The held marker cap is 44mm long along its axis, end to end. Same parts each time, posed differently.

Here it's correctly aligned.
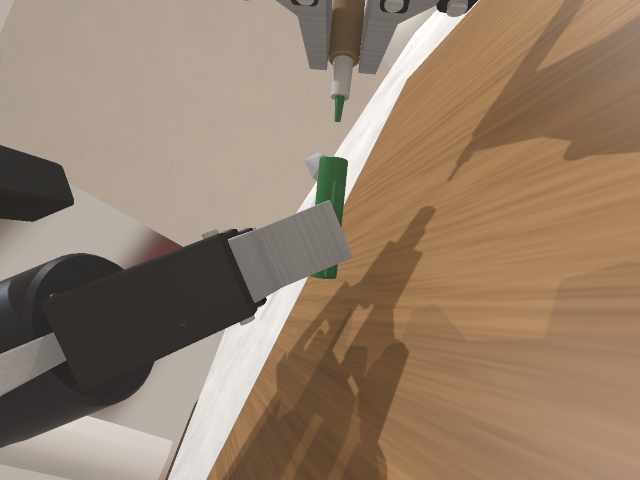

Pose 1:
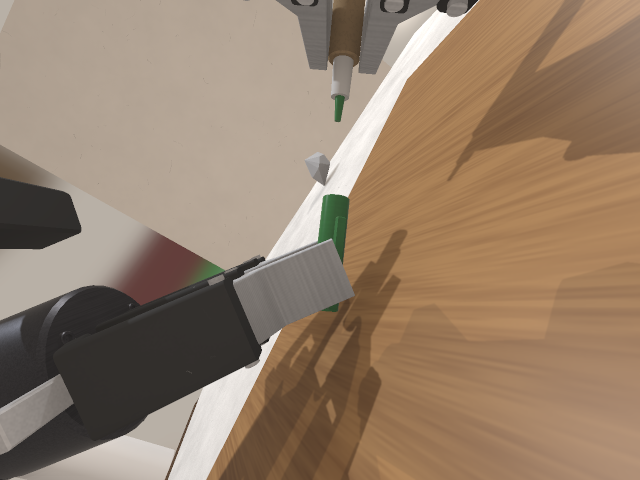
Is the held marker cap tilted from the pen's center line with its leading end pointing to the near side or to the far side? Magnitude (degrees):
11° to the far side
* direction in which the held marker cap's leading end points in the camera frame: [0.11, -0.98, 0.13]
